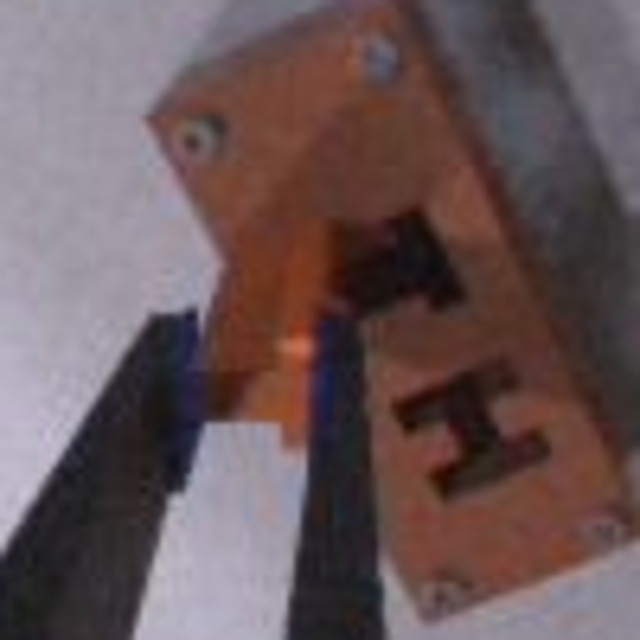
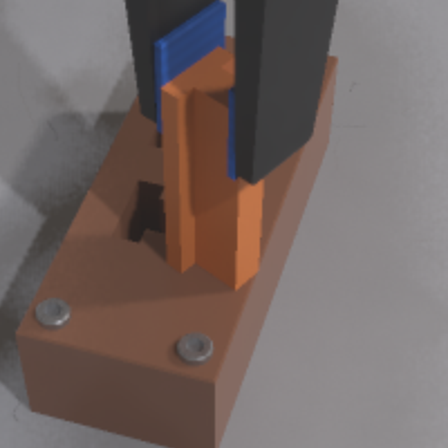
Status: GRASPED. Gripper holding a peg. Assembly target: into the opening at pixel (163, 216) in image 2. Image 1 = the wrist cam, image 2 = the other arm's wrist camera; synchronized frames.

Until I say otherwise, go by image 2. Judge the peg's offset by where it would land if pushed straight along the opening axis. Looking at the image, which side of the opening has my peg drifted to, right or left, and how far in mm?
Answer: Right, 10.6 mm
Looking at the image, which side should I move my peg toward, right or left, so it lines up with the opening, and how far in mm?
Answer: Left, 10.6 mm
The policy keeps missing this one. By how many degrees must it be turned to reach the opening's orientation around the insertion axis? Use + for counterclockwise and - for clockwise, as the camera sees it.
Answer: 25°
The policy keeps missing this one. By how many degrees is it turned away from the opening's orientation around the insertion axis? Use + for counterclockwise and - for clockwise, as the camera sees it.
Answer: -25°
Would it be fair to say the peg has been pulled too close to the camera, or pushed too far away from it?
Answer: pulled
